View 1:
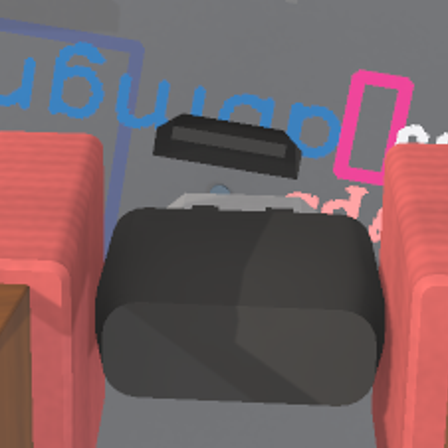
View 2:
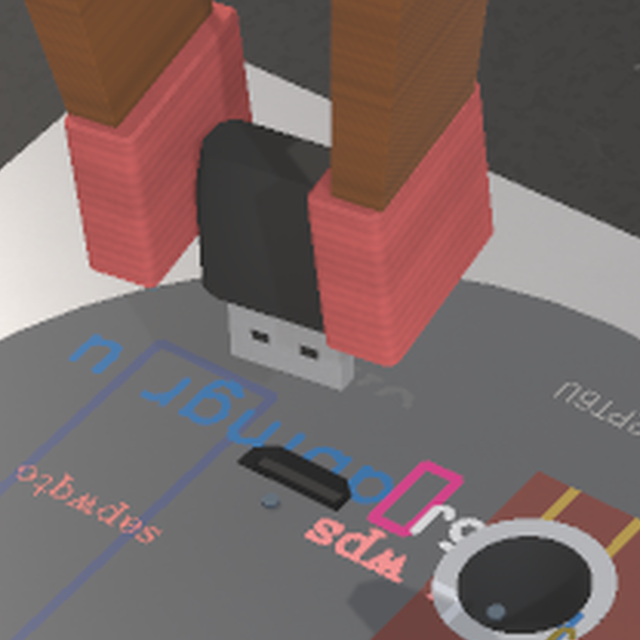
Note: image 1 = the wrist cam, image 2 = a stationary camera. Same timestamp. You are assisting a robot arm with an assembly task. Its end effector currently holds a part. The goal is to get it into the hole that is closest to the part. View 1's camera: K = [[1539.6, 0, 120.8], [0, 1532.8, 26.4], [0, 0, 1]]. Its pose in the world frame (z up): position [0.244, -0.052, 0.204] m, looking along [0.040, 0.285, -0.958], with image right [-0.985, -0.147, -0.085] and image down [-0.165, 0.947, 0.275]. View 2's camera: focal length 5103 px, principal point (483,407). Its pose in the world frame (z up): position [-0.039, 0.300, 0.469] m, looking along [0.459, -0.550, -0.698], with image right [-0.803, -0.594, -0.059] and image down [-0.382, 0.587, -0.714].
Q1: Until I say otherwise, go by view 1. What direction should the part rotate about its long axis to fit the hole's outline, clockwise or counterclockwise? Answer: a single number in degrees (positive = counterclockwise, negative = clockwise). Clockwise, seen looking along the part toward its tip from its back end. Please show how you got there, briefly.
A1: Across its tip, its midline runs from (160,216) to (324,221)
Matched to the hole, that would run from (162,204) to (322,233)
So it's rolled about 8° counterclockwise
=> -8
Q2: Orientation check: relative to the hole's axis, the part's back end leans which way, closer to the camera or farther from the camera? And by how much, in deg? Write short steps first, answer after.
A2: Tip at (242,218)
20 mm back along its center line: (239,305)
If it were straight, that would be at (239,325)
The difference has a component of 19.8 px closer to the camera
At about 12.31 px/mm, that's 19.8 / 12.31 = 1.6 mm
Its back end leans asin(1.6 / 20) = 5° that way, so its tip points farther from the camera
=> Closer, 5°
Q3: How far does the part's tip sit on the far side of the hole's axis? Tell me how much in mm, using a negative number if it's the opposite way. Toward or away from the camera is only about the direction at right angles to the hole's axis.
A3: 0.0
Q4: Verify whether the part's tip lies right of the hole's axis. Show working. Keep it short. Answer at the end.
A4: Tip at (242,218), hole at (228,144)
Gap along the axis ≈ 18.2 mm
Pushed straight in, it lands at (243,145)
Its miss has a component of 15.3 px right
Scale that way ≈ 10.29 px/mm
Offset = 15.3 / 10.29 = 1.5 mm
=> Yes
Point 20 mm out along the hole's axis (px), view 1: (224,226)
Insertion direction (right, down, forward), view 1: [0.08, -0.28, 0.96]
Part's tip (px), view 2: (296,362)
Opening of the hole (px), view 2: (299,474)
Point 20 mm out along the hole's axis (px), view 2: (283,346)
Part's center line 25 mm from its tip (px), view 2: (286,183)
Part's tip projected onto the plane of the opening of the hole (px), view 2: (310,478)
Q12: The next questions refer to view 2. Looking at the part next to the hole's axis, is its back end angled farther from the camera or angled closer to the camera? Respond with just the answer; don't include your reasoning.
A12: Farther
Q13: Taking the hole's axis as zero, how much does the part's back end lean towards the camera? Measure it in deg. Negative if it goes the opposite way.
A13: -4
